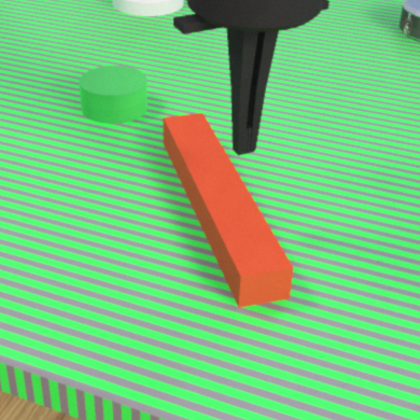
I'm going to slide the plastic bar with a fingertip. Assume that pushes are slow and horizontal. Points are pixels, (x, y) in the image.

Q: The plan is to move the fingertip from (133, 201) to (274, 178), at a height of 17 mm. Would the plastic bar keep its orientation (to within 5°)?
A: No.
